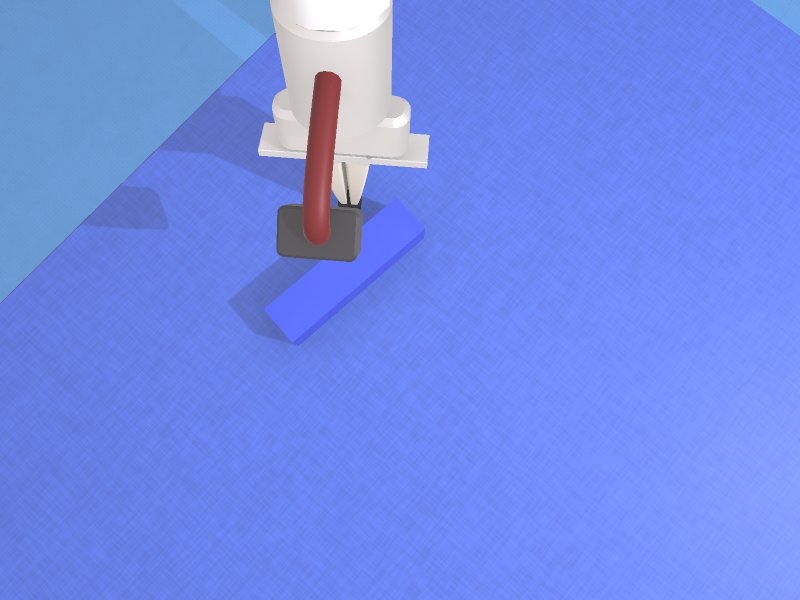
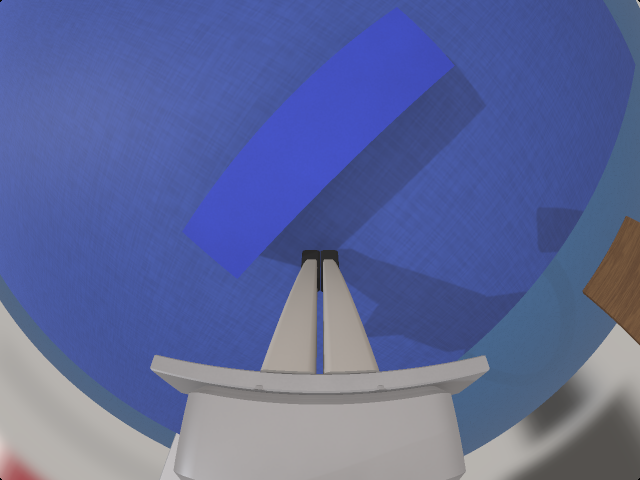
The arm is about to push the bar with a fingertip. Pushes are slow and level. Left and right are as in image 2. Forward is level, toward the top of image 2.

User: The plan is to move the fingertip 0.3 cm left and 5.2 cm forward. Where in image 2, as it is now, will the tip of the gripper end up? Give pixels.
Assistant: (312, 145)

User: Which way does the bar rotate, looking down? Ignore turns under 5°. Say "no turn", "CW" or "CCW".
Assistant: CW

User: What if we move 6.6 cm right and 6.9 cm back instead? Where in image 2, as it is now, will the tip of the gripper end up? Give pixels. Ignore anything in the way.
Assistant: (419, 348)

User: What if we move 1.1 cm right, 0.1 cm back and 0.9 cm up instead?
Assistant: (345, 268)
